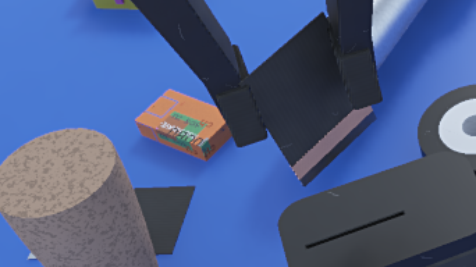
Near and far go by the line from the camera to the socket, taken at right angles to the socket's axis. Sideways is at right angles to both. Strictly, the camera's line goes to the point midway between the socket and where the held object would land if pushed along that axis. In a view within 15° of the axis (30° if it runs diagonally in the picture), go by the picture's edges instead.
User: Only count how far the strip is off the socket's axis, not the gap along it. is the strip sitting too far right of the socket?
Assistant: yes
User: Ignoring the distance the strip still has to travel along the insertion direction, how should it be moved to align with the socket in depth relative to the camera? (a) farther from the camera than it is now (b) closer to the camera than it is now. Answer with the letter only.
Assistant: b
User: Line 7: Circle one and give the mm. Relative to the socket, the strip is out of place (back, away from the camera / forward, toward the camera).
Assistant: Back, away from the camera, 10.8 mm
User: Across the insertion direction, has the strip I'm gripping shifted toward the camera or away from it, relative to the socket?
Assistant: It has shifted away from the camera.
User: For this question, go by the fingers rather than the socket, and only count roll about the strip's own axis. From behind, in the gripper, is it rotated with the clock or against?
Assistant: against
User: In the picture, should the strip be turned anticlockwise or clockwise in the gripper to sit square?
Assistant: clockwise
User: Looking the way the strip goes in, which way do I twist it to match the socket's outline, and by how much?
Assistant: Clockwise, 28°
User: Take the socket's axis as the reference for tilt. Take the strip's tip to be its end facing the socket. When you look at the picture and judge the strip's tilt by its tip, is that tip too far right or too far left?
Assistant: The tip is too far right.
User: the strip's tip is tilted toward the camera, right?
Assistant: no
